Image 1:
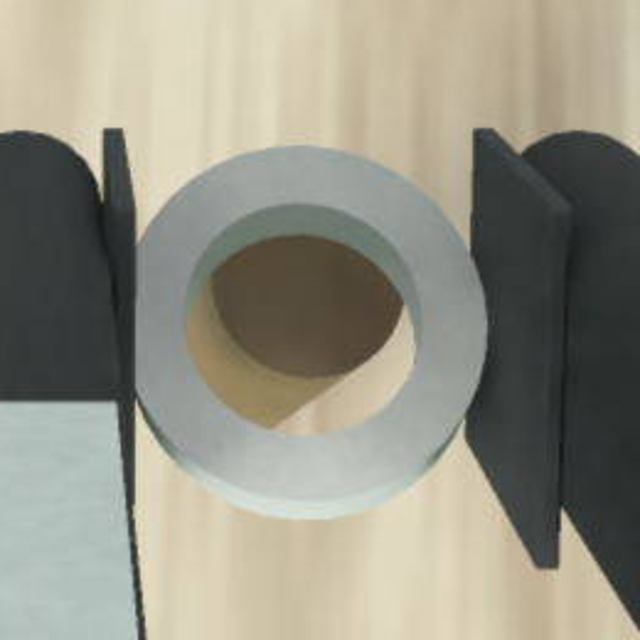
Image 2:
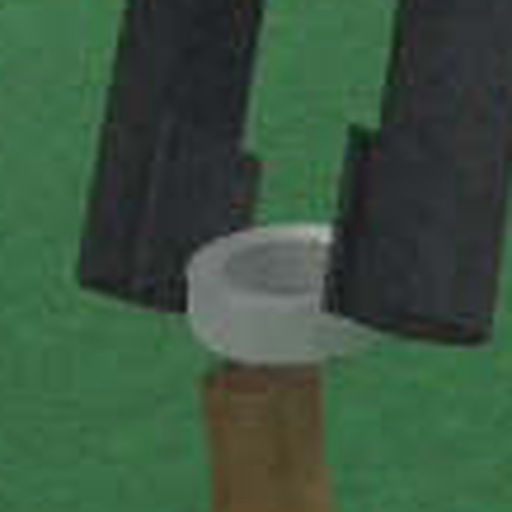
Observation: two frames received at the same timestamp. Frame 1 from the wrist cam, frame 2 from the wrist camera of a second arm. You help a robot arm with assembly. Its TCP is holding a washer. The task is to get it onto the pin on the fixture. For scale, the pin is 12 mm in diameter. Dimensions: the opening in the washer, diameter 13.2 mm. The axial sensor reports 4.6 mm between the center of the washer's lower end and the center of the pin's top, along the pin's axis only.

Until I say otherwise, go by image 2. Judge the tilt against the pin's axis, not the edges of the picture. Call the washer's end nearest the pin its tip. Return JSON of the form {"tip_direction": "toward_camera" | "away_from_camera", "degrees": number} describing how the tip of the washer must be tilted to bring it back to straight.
{"tip_direction": "toward_camera", "degrees": 10}
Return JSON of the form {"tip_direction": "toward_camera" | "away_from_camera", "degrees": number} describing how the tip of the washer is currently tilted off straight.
{"tip_direction": "away_from_camera", "degrees": 10}
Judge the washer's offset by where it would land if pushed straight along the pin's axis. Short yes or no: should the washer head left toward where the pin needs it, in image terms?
Yes
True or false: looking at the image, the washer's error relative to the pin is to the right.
True
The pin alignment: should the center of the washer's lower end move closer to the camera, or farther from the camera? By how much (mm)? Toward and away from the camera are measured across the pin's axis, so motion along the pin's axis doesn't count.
3.0 mm closer
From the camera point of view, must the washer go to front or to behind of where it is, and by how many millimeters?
To front, 3.0 mm
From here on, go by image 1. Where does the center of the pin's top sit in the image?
[308, 279]
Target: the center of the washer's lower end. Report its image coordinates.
[299, 343]
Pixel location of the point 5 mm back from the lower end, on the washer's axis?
[301, 319]
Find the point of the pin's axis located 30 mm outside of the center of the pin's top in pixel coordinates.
[388, 184]
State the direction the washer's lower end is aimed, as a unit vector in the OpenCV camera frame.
[0.09, 0.44, 0.89]
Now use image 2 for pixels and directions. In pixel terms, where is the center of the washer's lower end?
[290, 317]
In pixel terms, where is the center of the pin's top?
[259, 373]
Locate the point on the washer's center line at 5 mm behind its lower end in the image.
[287, 272]
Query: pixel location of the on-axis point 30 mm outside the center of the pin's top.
[239, 74]
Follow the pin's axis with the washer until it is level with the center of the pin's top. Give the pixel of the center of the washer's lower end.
[292, 361]
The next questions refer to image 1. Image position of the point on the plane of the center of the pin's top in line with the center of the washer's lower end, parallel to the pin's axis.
[290, 352]
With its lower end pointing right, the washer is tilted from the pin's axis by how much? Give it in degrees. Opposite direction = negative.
+5
